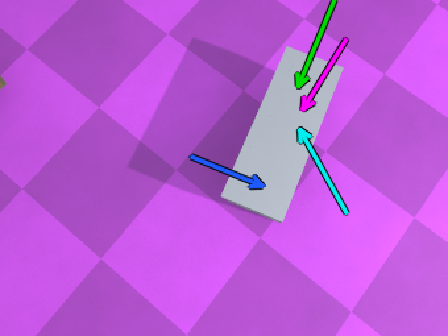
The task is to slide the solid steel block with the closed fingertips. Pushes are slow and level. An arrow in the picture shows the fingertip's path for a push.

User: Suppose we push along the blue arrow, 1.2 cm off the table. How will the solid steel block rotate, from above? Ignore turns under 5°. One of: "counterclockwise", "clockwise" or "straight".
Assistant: counterclockwise
